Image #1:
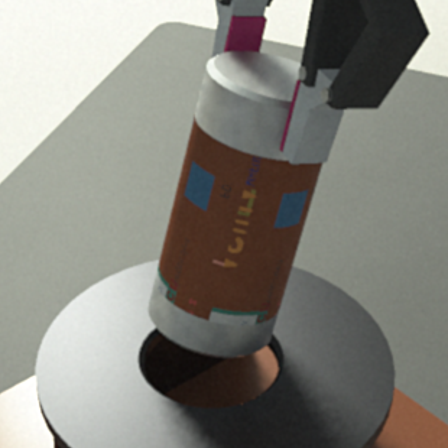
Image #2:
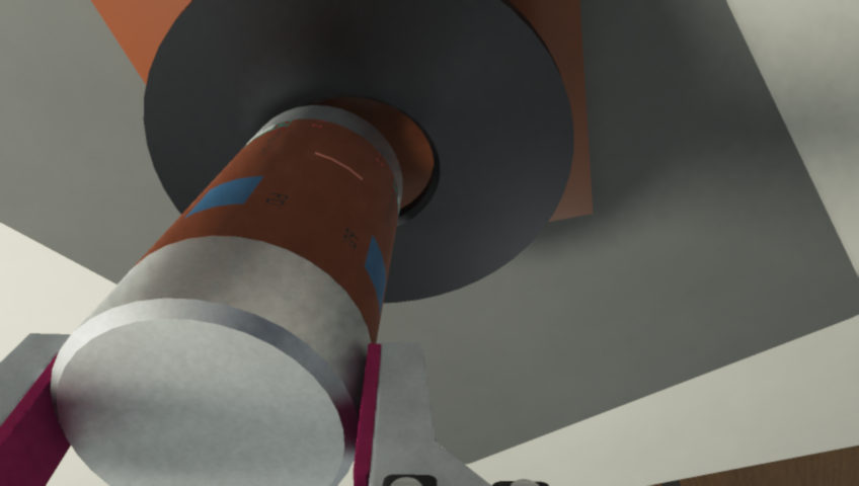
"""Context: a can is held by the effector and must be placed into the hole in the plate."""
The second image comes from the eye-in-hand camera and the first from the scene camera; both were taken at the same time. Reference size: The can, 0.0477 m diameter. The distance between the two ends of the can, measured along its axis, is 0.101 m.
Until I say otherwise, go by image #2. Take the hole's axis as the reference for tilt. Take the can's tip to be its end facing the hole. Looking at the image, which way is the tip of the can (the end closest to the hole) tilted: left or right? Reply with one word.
right
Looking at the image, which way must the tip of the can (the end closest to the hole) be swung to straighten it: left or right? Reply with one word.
left
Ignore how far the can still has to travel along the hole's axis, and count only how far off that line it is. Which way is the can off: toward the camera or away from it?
Toward the camera, 1 mm.
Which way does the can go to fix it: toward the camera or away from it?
Away from the camera, 1 mm.
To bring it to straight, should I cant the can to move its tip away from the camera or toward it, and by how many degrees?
Tip toward the camera, 15°
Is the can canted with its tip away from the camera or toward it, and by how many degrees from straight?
Tip away from the camera, 15°
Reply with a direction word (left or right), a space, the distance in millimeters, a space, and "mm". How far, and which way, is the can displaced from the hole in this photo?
left 9 mm
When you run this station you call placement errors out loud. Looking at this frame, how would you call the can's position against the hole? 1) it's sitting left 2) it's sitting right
1
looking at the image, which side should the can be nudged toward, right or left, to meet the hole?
right
